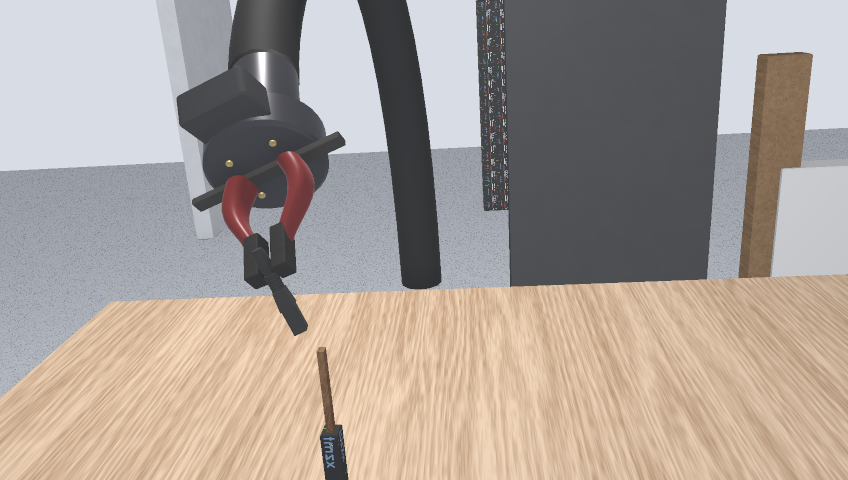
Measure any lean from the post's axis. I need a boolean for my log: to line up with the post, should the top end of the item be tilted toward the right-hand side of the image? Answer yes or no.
yes

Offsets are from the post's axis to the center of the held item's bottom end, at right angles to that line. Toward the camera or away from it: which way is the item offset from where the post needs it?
Away

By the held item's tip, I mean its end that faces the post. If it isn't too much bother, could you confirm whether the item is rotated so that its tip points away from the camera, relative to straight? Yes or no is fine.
No

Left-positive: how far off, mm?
10.4 mm
